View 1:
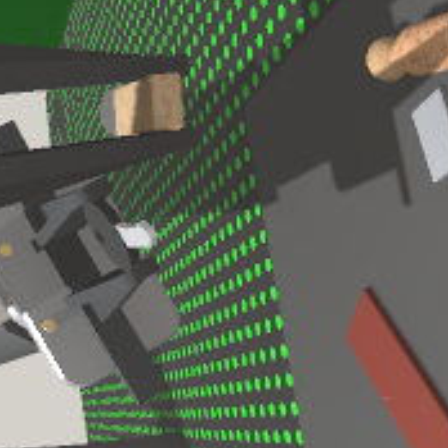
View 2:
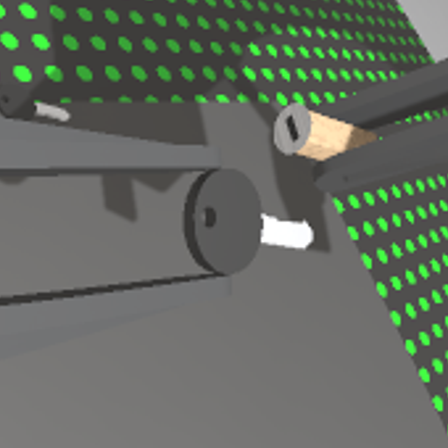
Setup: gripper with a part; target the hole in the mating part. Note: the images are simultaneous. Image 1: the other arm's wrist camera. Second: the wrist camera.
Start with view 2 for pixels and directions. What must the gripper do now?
Swing the part's tail end 8° away from the viewer, pivoting on its tip. Roll it 26° anticlockwise, as seen from its tail end. Shift the part 22.6 mm toward the top of the picture and 14.3 mm away from the viewer. Then push it straight in.
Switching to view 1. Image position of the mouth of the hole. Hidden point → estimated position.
(127, 112)
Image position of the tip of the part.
(151, 233)
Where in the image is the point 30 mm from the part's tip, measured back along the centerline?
(109, 234)
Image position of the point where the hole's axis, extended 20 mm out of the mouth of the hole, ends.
(108, 117)
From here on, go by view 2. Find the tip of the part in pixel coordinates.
(309, 235)
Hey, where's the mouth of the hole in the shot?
(292, 128)
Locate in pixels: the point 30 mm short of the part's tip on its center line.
(220, 220)
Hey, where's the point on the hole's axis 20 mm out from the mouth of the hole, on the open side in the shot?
(229, 108)
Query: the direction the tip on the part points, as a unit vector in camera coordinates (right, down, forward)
[0.69, 0.18, 0.70]
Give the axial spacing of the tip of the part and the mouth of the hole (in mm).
0.8 mm
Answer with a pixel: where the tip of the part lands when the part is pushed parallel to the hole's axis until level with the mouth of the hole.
(311, 236)
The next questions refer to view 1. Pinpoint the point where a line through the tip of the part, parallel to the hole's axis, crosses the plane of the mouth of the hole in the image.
(152, 233)
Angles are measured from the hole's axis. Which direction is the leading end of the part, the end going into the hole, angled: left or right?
right
